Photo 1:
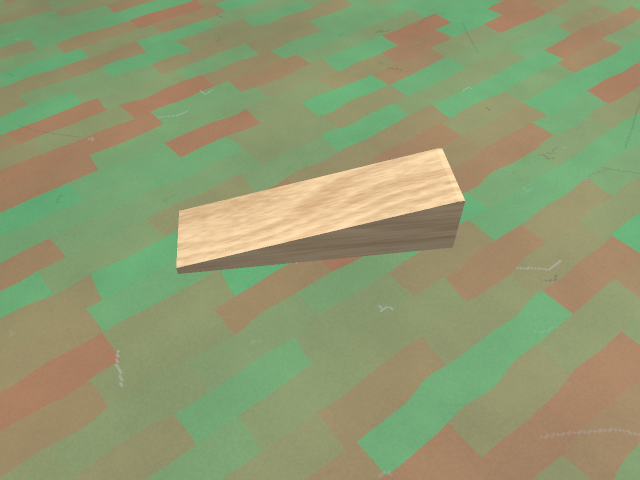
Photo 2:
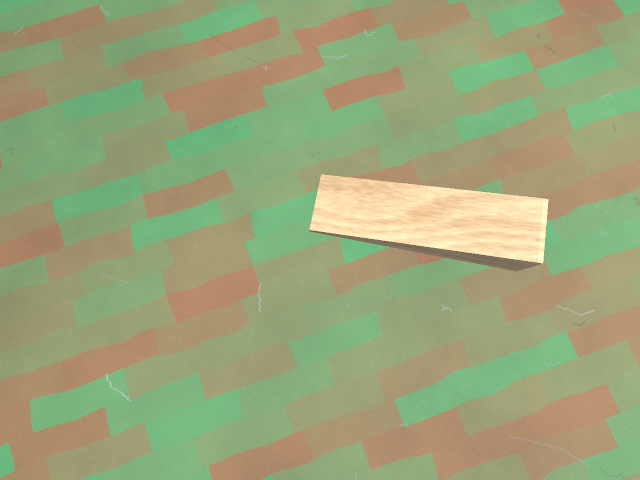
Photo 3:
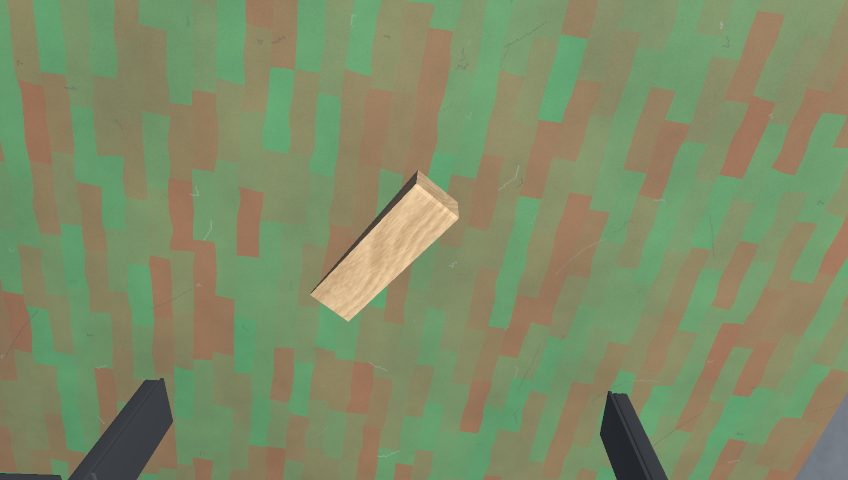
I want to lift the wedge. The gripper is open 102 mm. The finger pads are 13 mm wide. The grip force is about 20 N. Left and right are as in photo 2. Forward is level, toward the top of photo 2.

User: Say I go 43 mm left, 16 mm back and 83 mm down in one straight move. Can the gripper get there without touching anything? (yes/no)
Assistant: yes
